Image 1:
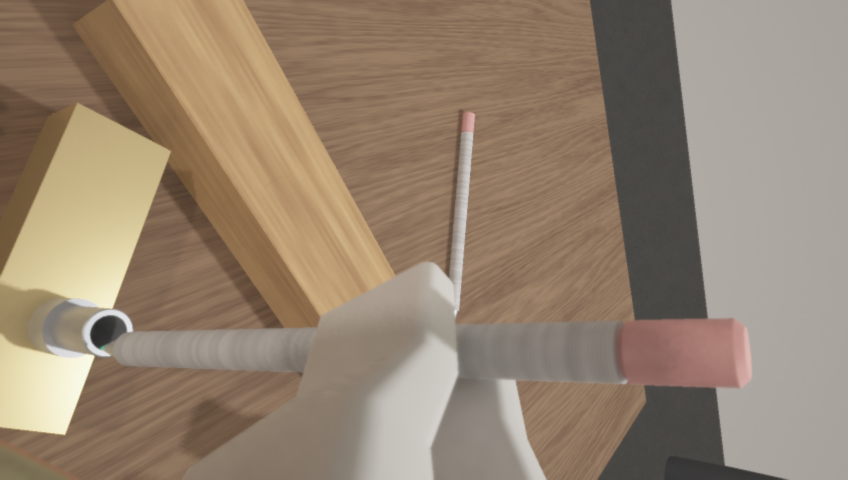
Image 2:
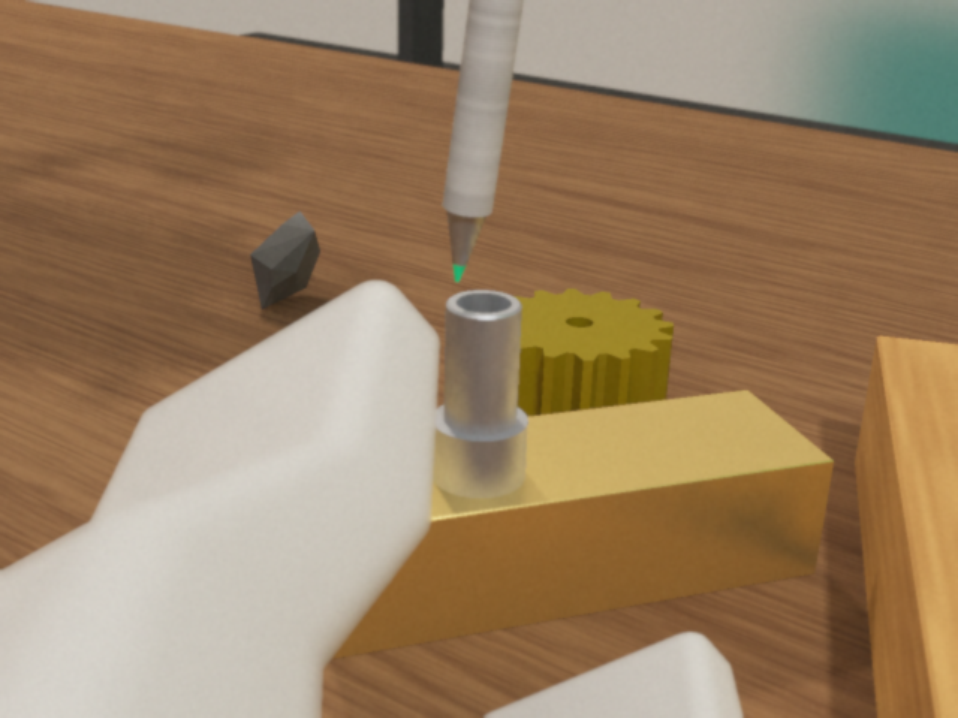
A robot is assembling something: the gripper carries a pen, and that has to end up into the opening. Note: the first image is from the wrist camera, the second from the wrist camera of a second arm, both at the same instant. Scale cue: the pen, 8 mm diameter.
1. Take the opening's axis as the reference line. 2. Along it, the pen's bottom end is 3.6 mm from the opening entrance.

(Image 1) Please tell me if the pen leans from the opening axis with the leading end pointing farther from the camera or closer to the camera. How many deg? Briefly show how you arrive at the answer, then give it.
If it were straight, the pen would be seen about 23° from end-on
It's seen about 27° from end-on
Its back end leans 27 - 23 = 4° farther from the camera, so its leading end points closer to the camera
Answer: Closer, 4°
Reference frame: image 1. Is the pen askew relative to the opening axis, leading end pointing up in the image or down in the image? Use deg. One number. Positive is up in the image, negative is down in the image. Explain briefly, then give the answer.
Leading end at (102, 348)
50 mm back along its center line: (232, 349)
If it were straight, that would be at (211, 368)
The difference has a component of 21.9 px up in the image
At about 5.2 px/mm, that's 21.9 / 5.2 = 4.2 mm
Its back end leans asin(4.2 / 50) = 5° that way, so its leading end points down in the image
Answer: -5
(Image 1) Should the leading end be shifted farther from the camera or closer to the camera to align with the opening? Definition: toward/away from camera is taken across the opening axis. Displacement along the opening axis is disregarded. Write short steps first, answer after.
Image 1: leading end at (102, 348), opening at (109, 332)
Image 2: leading end at (457, 281), opening at (483, 302)
Let g be the gap along the axis, d the offset away from image 1's camera, and s the offset downward in image 1
s ≈ 4.0 mm
In image 1 it looks -0.6 mm out along the axis: 0.39 g + 0.92 d - 0.03 s = -0.6
In image 2 it looks 3.4 mm out along the axis: 0.93 g - 0.33 d - 0.14 s = 3.4
Solving: g = 3.5 mm, d = -2.0 mm
Answer: Farther
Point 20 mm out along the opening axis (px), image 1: (145, 338)
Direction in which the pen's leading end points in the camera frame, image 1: [-0.83, 0.10, 0.55]
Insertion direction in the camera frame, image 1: [-0.78, 0.04, 0.63]
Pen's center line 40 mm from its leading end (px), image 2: (491, 36)
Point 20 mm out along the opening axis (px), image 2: (487, 185)
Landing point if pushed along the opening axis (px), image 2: (456, 301)
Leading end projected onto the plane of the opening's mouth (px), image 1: (96, 347)
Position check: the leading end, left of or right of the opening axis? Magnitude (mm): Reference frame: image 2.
Left, 4.5 mm
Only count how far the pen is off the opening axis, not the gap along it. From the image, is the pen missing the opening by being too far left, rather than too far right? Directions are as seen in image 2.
Yes
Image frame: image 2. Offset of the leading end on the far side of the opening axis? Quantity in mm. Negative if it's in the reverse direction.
0.3
